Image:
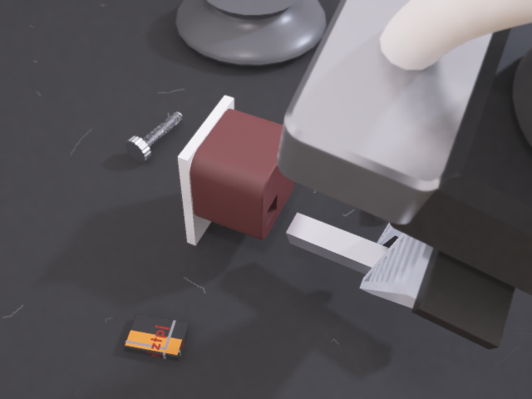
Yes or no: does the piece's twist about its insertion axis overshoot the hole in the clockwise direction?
No
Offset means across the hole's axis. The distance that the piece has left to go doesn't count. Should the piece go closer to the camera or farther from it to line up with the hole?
Closer
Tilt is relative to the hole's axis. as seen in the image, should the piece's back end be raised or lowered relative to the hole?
it should be raised.
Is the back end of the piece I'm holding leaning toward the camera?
Yes.
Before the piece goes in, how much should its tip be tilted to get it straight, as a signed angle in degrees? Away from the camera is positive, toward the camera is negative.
-9°
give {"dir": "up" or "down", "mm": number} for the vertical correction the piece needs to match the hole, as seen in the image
{"dir": "up", "mm": 4.1}
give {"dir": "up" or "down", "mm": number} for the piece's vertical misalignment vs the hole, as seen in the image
{"dir": "down", "mm": 4.1}
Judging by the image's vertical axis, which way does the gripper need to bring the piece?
Up
